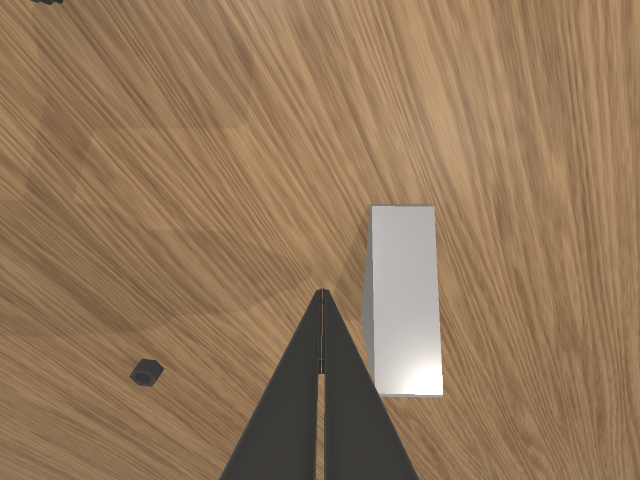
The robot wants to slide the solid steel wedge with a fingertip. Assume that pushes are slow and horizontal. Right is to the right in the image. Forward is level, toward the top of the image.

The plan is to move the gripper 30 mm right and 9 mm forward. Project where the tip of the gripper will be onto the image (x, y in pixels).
[388, 280]

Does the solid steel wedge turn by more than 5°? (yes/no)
yes
